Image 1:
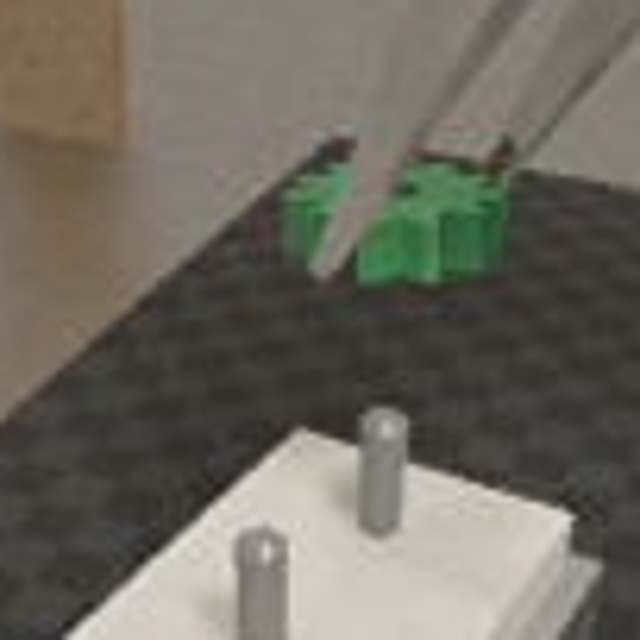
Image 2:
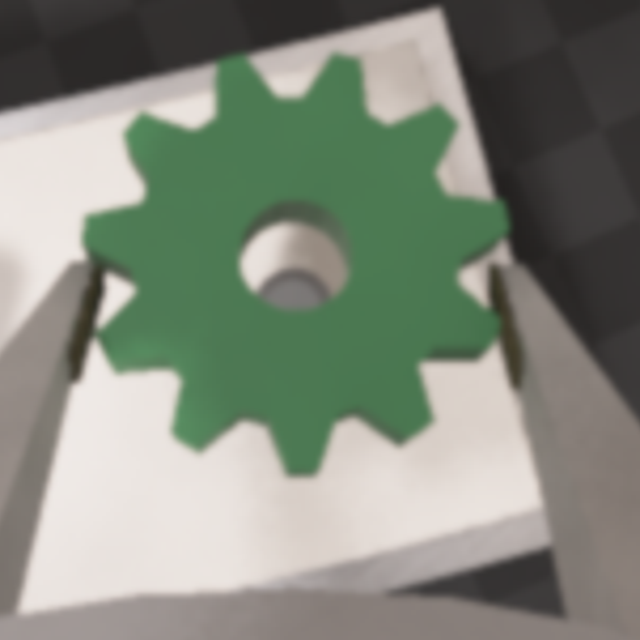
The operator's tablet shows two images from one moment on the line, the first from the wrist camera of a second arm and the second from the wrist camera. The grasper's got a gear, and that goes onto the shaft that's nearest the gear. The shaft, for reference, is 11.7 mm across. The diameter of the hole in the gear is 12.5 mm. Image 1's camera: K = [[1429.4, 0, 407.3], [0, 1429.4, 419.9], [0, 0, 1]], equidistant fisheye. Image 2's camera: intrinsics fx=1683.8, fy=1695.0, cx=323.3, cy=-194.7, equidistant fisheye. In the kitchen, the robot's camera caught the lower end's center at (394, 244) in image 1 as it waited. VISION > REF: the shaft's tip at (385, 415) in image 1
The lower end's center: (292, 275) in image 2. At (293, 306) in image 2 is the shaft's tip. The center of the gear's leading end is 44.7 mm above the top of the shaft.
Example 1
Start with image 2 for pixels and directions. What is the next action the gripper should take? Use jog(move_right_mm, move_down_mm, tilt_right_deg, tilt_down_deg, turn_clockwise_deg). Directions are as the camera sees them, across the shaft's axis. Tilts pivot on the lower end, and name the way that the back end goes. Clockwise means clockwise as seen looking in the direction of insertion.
jog(0.4, 0.0, -1, 4, 0)
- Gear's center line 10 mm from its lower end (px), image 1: (394, 202)
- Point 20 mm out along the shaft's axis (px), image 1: (389, 341)
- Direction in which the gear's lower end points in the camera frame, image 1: [-0.02, 0.89, 0.45]
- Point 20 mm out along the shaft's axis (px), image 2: (294, 293)
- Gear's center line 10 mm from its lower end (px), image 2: (295, 259)
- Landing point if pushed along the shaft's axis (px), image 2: (290, 305)
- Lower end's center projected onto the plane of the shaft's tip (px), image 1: (384, 416)
